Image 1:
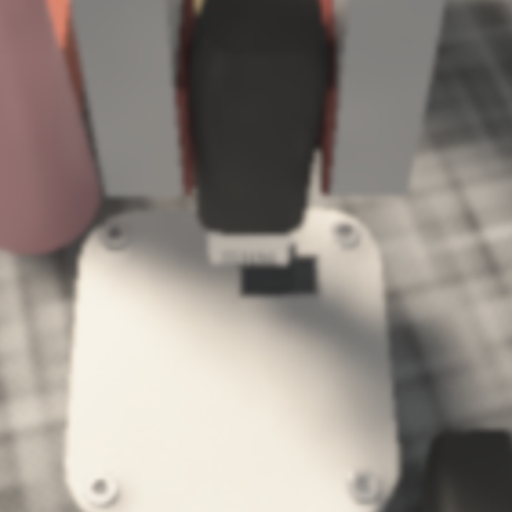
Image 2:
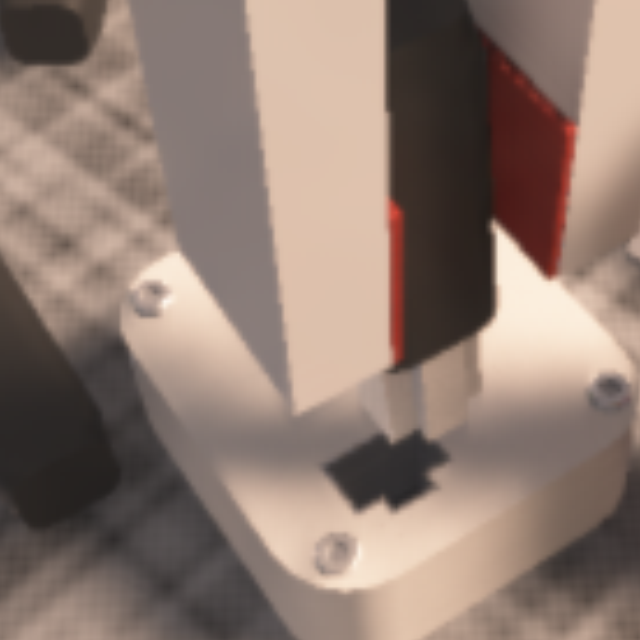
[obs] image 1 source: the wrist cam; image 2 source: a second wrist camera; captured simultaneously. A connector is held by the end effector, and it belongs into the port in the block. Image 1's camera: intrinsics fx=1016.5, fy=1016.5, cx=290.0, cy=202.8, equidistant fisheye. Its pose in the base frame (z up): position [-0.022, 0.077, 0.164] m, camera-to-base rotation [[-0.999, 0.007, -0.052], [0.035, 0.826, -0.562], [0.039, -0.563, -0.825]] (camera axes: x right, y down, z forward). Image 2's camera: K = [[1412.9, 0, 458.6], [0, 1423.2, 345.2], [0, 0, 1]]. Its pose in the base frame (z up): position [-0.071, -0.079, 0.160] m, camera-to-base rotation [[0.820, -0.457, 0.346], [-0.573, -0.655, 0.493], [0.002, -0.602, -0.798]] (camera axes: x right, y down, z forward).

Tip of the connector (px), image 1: (248, 245)
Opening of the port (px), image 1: (279, 275)
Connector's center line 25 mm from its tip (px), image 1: (253, 153)
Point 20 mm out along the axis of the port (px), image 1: (283, 204)
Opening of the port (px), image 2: (385, 462)
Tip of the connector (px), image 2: (421, 398)
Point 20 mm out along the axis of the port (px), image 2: (378, 356)
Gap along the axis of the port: 9 mm
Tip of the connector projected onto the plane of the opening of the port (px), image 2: (423, 442)
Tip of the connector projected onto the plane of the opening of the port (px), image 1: (248, 274)

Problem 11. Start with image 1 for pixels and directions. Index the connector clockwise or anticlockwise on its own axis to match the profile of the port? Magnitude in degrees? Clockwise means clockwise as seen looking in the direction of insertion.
1° anticlockwise

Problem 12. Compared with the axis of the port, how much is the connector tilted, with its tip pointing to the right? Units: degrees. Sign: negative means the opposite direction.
-1

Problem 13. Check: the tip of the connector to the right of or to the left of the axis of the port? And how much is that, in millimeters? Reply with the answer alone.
5 mm left

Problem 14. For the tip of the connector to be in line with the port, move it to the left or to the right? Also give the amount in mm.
5 mm right

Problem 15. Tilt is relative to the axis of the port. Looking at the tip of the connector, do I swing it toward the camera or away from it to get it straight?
Toward

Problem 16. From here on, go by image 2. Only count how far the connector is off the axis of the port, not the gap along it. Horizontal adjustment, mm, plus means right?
-4 mm

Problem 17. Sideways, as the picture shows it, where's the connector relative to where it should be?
Too far right
